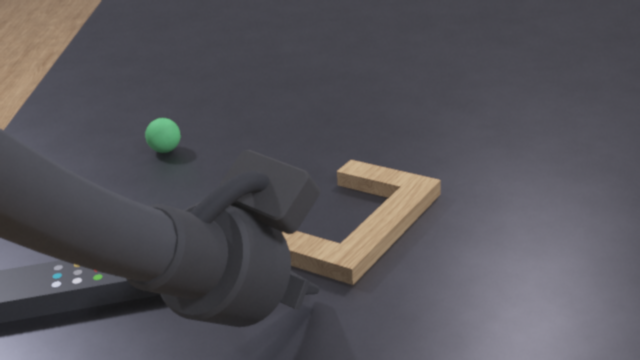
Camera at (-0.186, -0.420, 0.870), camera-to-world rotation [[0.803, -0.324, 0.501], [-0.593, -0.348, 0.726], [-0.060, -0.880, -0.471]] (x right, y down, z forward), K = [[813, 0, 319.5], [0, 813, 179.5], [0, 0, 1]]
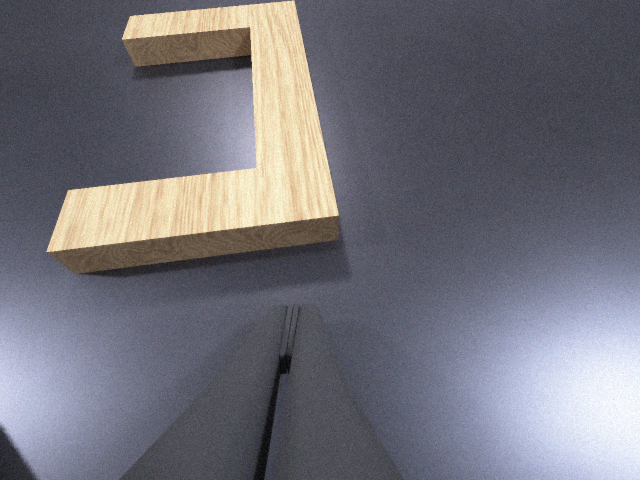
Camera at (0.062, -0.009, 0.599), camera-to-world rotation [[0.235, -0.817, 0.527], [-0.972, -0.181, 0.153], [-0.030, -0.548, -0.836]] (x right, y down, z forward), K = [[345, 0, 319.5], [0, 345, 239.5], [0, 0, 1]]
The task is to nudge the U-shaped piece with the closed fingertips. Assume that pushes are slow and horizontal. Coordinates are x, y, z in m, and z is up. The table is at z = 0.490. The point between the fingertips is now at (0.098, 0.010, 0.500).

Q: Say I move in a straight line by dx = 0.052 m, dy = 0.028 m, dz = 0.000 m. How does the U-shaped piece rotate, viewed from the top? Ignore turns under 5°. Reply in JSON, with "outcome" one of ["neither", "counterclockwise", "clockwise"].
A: {"outcome": "neither"}

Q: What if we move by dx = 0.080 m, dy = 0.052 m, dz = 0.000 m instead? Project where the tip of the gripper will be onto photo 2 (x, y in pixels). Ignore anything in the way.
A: (232, 121)
